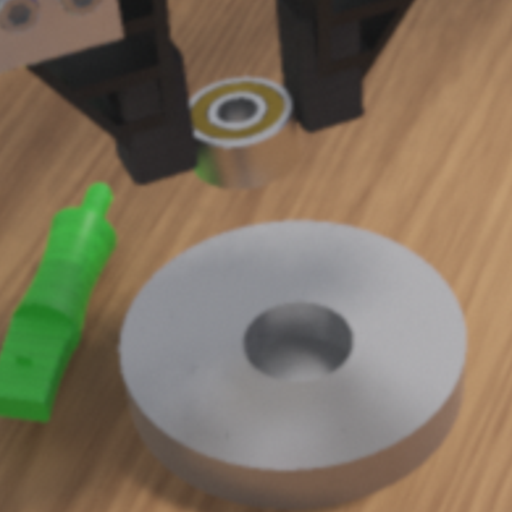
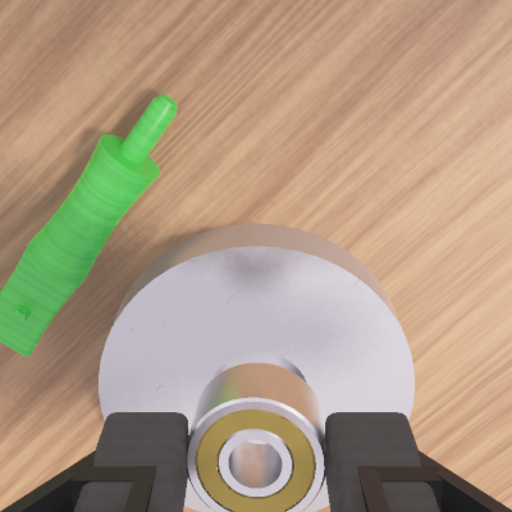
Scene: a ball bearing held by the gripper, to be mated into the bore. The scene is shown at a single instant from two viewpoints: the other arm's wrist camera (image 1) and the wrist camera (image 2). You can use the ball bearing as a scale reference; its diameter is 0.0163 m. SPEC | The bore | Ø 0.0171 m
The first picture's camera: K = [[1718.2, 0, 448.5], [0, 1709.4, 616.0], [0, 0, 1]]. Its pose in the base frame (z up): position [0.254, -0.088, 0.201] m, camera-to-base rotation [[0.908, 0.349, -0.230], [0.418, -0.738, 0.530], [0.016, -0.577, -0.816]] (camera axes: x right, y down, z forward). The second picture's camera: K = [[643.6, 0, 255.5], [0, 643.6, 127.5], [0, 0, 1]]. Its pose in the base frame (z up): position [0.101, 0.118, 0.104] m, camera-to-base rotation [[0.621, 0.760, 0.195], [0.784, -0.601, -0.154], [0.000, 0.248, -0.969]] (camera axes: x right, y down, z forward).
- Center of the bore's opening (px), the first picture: [298, 341]
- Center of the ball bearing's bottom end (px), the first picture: [246, 154]
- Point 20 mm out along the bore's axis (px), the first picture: [290, 243]
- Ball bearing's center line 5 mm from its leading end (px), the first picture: [240, 126]
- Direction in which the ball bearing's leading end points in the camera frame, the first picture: [0.08, 0.61, 0.79]
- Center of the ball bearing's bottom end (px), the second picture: [259, 422]
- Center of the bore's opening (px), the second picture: [258, 396]
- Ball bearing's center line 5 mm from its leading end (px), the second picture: [256, 448]
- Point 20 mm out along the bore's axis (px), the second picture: [259, 490]
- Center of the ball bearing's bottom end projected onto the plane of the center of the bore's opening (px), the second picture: [258, 316]
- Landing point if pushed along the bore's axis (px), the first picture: [259, 279]
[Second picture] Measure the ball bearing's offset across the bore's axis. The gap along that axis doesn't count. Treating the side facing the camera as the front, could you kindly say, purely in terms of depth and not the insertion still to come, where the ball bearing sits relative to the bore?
In front of it
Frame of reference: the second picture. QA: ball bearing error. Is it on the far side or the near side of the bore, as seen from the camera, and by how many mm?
Near side, 15.1 mm
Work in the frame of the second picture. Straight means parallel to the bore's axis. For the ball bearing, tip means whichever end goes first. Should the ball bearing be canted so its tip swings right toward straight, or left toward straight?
Left
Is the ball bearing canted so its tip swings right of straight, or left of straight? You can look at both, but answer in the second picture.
Right
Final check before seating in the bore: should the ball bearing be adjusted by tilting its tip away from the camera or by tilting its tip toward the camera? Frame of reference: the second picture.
It should be adjusted by tilting its tip 5° toward the camera.
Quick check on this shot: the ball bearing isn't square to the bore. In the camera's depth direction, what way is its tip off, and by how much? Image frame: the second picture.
Away from the camera, 5°
